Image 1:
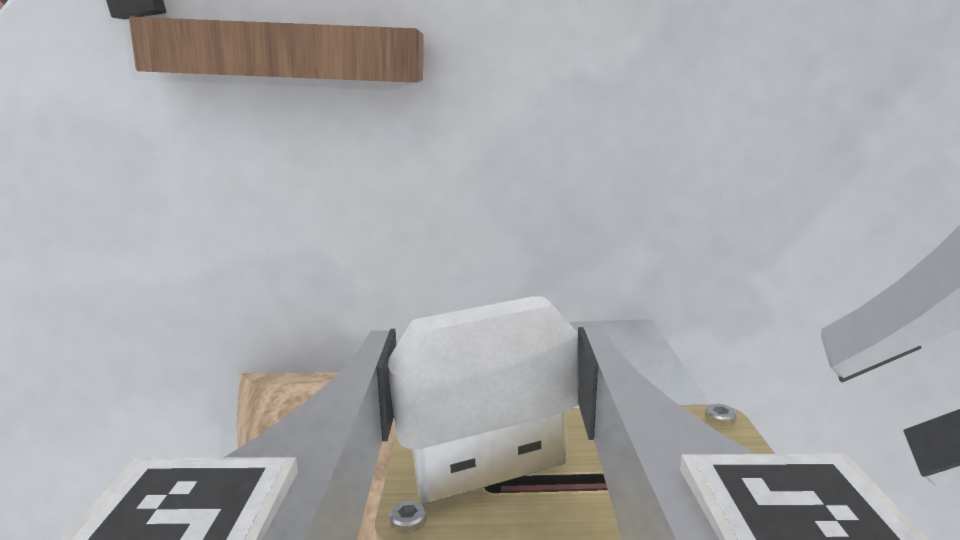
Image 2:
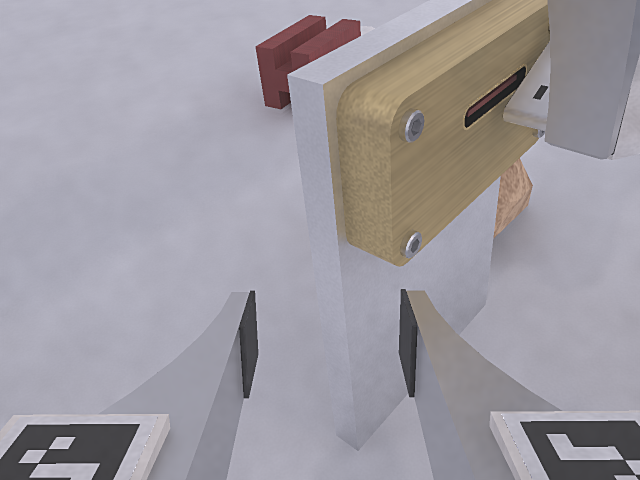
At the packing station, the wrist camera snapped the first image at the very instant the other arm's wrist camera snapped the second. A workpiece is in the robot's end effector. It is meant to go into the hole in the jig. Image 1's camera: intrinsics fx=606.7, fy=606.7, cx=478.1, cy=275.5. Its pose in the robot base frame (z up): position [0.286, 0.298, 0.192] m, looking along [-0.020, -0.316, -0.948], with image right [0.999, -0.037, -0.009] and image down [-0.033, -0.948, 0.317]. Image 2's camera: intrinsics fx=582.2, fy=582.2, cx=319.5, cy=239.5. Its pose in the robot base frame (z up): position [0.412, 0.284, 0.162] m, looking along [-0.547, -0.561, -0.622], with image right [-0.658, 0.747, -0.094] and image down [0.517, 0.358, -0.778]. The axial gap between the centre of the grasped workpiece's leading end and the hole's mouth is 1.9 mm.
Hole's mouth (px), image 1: [563, 483]
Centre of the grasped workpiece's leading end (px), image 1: [494, 476]
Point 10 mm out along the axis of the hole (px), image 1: [563, 434]
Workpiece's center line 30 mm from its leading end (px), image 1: [482, 318]
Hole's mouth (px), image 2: [496, 95]
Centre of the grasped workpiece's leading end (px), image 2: [529, 77]
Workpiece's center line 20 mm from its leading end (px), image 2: [618, 94]
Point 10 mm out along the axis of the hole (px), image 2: [539, 105]
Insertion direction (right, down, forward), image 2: [-0.75, -0.36, 0.56]
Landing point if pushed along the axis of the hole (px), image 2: [521, 75]
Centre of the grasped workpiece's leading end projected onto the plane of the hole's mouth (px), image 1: [495, 485]
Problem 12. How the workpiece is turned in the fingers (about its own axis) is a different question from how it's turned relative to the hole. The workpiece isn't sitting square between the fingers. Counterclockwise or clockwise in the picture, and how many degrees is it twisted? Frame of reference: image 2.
Counterclockwise, 19°
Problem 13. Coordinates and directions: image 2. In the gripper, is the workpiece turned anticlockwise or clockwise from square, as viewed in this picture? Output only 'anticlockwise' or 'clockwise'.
anticlockwise
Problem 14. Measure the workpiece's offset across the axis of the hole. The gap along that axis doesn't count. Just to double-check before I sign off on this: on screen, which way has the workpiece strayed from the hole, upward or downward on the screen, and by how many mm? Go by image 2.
Upward, 5.5 mm
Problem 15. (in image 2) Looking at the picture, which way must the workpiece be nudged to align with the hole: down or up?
Down
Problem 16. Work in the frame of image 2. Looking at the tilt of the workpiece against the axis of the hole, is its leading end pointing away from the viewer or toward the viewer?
Toward
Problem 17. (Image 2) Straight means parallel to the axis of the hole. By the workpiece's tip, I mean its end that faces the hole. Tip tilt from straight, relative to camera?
2° toward the camera.
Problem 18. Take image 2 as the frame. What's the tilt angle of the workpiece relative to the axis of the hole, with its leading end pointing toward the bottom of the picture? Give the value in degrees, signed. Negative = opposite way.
1
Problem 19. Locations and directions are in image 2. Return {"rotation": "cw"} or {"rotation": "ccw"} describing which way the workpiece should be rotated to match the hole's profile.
{"rotation": "cw"}
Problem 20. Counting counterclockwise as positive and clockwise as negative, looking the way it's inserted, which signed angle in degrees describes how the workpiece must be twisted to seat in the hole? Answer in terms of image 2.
-19°
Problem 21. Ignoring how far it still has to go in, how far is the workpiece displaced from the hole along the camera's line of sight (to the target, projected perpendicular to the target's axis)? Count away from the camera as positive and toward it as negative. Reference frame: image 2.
+10.7 mm
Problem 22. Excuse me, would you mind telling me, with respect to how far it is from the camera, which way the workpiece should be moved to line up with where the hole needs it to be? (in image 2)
Nearer the camera
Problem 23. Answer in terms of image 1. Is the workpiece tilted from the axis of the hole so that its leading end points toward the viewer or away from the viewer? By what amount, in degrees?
0°
